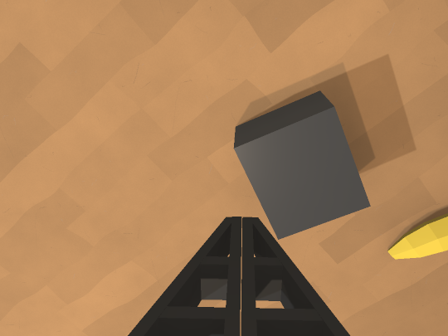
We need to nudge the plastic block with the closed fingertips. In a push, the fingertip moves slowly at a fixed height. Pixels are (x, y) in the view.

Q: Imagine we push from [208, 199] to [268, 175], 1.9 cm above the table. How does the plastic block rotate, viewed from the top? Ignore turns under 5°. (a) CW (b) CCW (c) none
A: c
